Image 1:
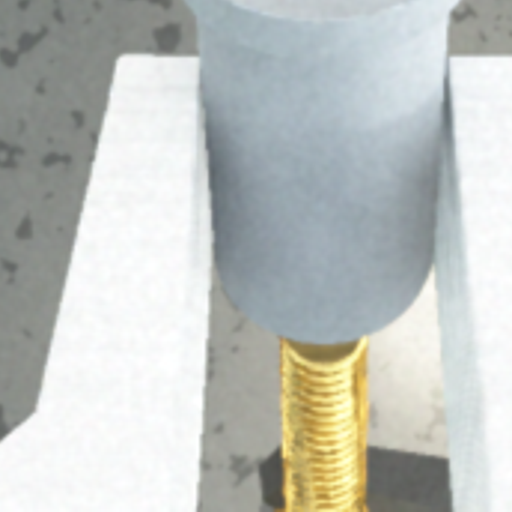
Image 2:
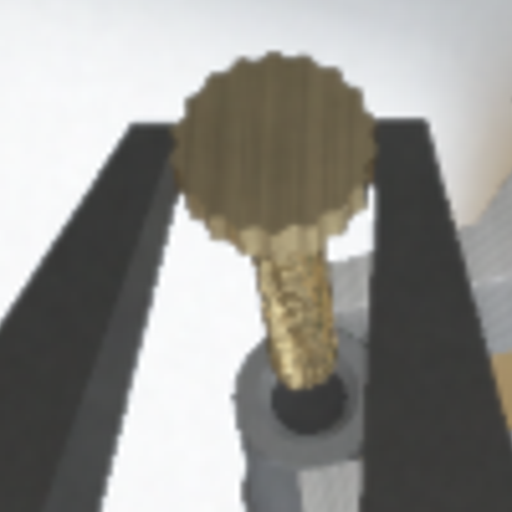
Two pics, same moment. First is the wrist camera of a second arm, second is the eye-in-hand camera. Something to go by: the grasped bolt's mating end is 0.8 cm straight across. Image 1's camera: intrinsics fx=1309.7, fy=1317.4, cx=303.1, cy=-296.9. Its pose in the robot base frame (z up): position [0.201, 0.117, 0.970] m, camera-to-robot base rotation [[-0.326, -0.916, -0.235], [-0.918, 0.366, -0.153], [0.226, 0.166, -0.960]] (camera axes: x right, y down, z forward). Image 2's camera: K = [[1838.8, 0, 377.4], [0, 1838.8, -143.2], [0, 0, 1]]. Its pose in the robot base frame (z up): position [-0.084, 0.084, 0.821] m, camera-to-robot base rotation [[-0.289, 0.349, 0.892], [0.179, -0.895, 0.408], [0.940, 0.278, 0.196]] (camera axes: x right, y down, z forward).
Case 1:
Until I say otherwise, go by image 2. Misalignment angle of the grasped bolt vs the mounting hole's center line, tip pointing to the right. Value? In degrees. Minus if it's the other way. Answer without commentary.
0
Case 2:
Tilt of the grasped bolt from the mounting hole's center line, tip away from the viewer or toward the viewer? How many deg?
0°
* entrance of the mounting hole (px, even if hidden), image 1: (323, 244)
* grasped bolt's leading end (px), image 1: (323, 325)
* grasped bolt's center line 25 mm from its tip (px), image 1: (325, 484)
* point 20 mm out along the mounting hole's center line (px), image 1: (324, 387)
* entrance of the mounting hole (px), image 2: (308, 393)
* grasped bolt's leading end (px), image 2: (303, 355)
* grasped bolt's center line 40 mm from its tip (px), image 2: (280, 189)
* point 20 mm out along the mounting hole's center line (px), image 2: (298, 322)
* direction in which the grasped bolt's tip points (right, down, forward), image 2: [0.02, 0.61, 0.79]
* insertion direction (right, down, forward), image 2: [0.02, 0.61, 0.79]
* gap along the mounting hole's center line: 10.9 mm
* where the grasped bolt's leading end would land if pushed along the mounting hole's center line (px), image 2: (308, 392)
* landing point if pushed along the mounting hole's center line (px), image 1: (323, 244)
